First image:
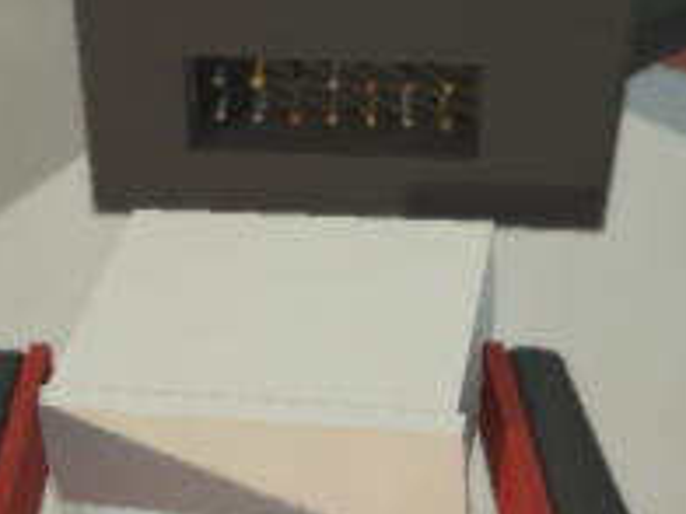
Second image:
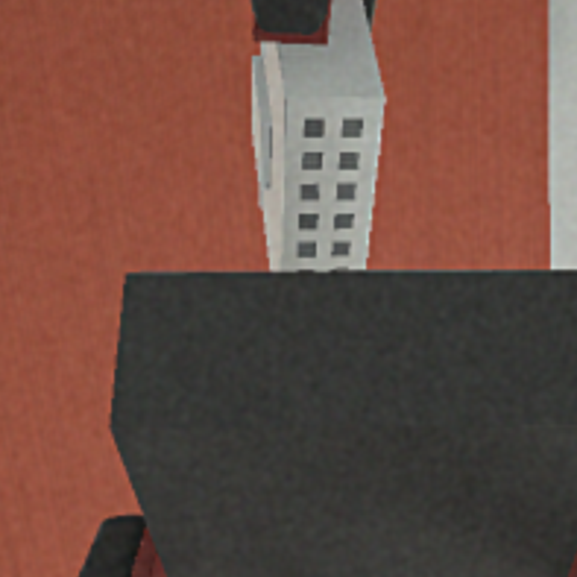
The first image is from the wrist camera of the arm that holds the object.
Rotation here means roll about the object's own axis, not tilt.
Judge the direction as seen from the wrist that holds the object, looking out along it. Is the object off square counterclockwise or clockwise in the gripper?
counterclockwise

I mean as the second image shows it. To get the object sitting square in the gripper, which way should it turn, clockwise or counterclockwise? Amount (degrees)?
counterclockwise, 7 degrees

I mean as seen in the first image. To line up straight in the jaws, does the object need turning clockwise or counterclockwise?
clockwise
